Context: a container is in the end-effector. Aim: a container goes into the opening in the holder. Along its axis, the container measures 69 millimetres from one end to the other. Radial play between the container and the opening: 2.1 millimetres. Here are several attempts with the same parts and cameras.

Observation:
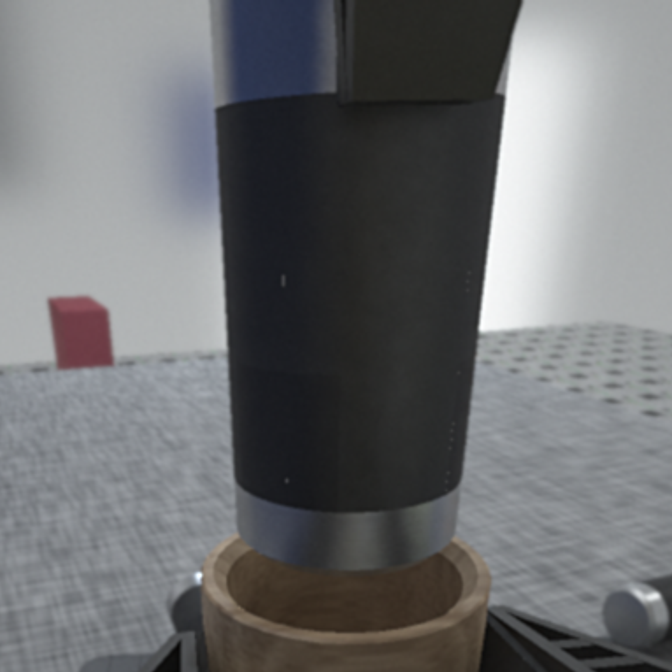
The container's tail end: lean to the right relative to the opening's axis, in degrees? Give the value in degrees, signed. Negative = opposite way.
0

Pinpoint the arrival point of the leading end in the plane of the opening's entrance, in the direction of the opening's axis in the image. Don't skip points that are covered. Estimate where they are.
(343,565)

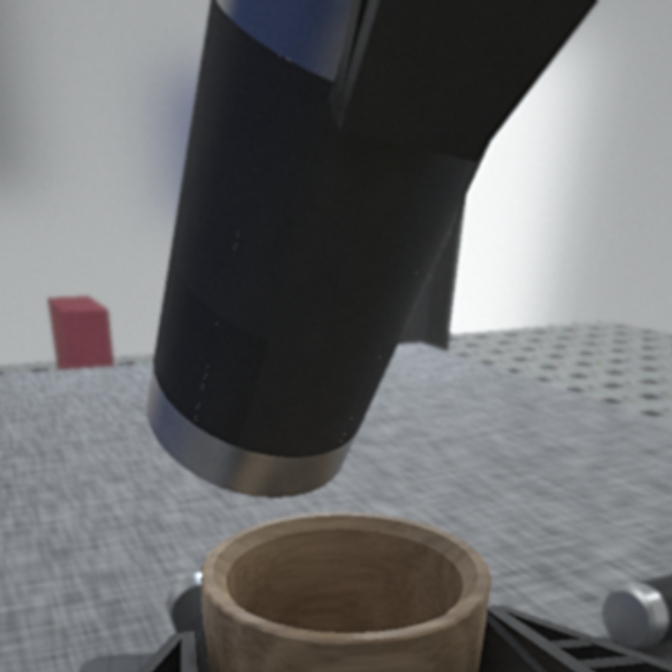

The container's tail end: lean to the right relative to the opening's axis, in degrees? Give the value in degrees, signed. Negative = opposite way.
17

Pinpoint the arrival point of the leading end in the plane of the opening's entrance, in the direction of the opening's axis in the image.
(250,530)

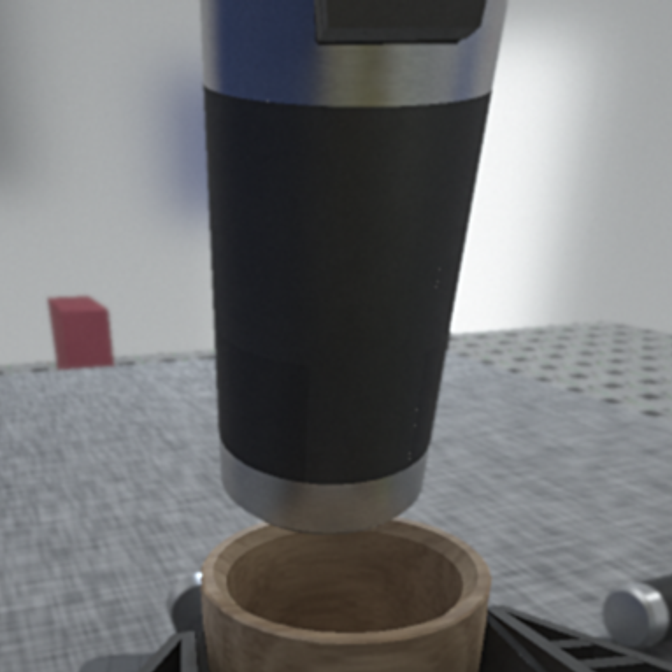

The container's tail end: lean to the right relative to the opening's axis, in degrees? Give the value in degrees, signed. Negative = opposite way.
3

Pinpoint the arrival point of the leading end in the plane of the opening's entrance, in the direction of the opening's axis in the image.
(320,533)

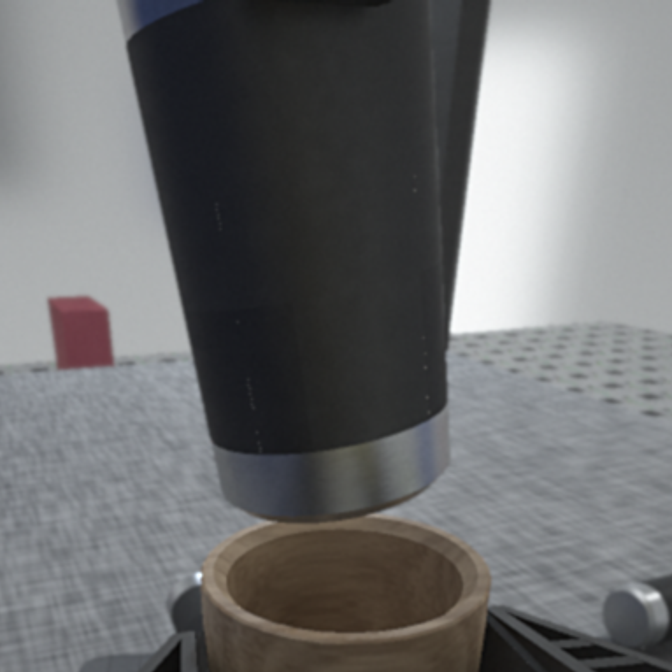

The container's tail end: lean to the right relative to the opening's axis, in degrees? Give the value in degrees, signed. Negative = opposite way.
-8

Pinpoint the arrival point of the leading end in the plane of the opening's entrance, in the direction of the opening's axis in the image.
(333,568)

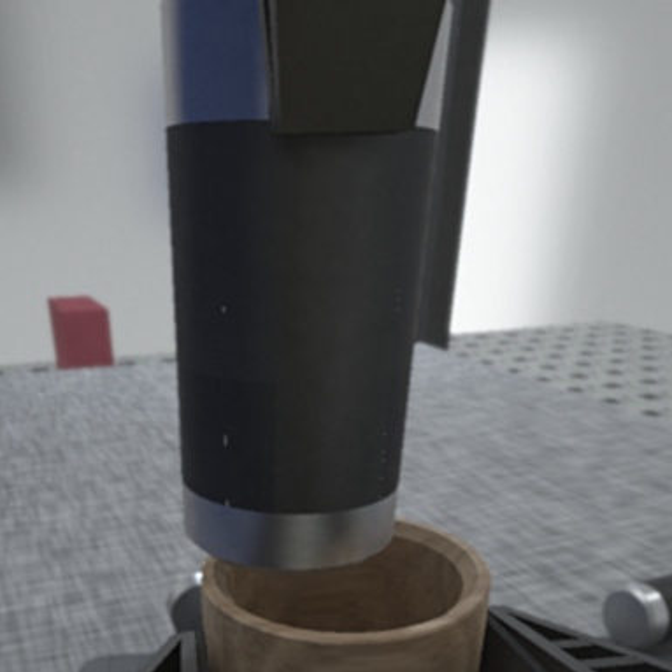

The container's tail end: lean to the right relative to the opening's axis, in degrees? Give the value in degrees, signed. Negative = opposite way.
2

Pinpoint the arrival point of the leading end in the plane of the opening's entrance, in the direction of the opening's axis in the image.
(288,555)

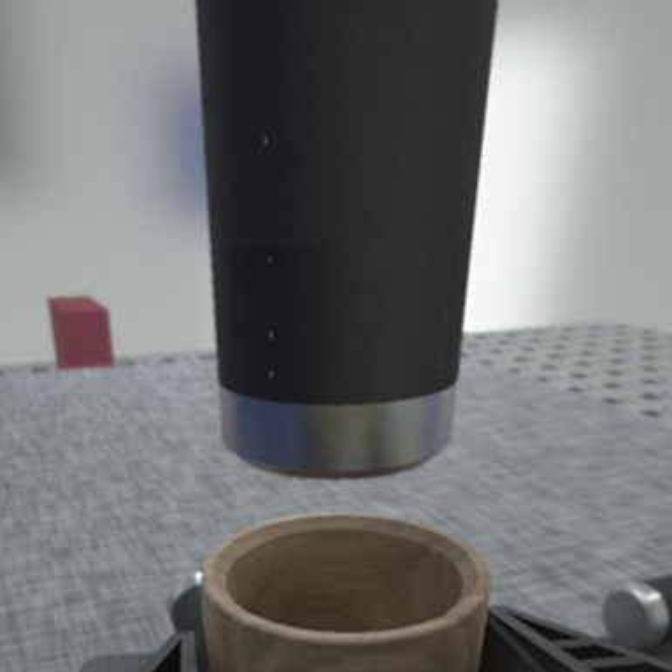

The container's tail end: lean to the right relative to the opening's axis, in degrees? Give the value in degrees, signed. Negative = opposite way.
0

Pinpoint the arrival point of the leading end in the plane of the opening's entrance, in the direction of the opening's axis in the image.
(332,560)

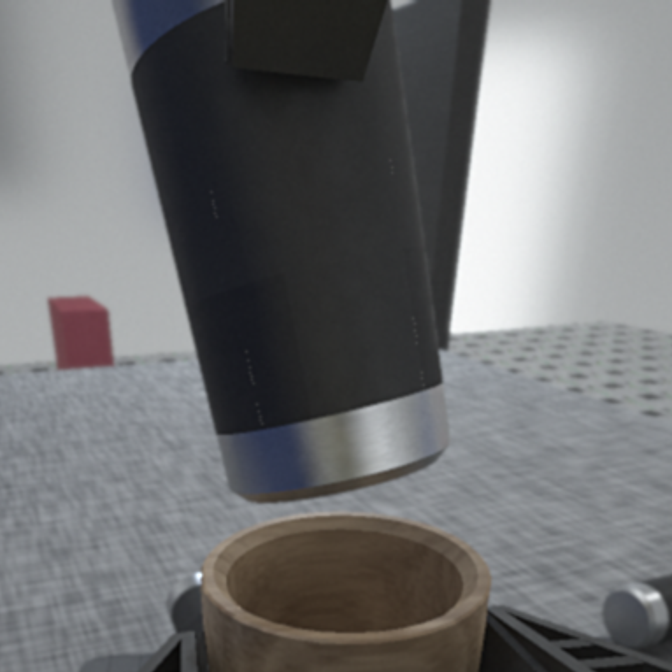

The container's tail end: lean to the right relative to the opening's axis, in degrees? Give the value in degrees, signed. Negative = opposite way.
-12

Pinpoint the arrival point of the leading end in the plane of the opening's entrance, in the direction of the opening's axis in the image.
(337,561)

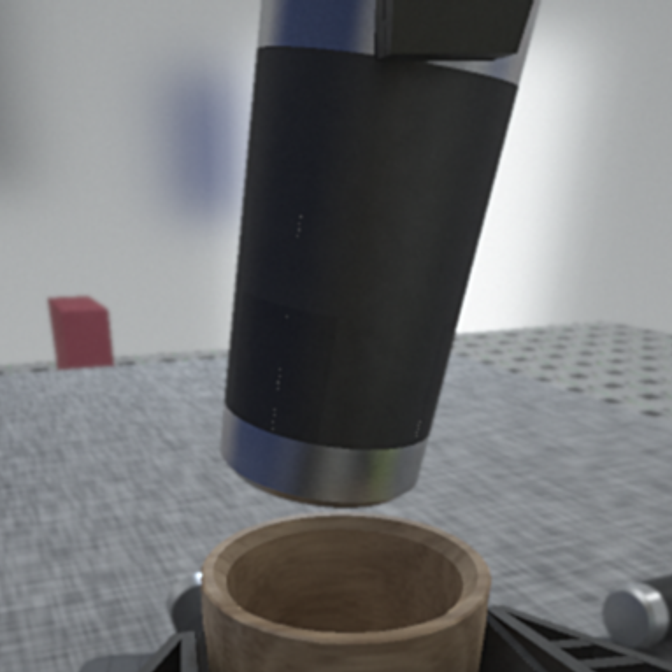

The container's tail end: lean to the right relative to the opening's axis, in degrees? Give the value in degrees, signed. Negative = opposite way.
9

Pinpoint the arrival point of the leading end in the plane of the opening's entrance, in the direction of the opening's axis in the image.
(316,529)
